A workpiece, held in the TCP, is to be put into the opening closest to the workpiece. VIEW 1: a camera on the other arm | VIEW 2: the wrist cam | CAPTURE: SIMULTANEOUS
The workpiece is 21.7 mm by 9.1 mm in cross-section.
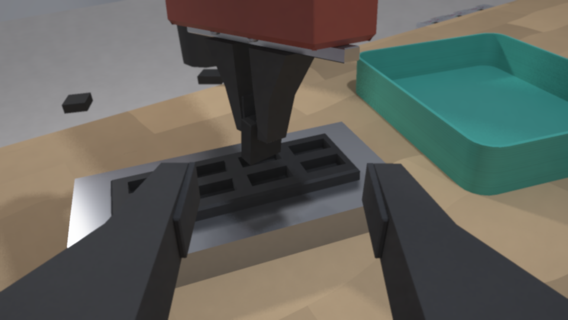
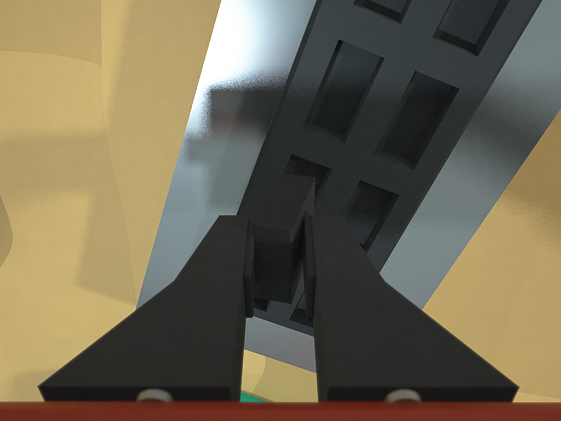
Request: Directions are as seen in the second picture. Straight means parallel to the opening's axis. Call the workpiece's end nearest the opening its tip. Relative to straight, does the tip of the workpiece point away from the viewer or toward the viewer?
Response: toward
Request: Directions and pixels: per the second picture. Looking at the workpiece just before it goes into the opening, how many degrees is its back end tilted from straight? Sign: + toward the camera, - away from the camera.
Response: -2°
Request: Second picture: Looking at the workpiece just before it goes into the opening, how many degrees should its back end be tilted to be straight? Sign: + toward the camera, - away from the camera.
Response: +2°
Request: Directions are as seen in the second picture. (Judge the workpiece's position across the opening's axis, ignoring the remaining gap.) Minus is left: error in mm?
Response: 0.9 mm
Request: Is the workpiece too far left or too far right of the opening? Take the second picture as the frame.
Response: right
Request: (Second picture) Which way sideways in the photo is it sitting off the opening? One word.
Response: right
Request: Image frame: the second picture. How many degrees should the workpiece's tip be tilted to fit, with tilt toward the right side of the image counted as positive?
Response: -9°
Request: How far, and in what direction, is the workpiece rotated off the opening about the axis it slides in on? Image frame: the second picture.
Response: 20 degrees counterclockwise
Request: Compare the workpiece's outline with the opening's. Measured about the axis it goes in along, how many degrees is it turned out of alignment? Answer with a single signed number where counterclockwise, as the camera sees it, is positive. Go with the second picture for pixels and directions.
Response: +20 degrees
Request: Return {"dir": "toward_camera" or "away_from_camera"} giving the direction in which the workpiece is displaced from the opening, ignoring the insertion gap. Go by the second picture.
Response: {"dir": "toward_camera"}
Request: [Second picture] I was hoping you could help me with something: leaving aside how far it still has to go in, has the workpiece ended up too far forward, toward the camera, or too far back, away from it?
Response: forward
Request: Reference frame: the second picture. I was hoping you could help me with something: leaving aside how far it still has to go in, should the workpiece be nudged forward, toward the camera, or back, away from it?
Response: back
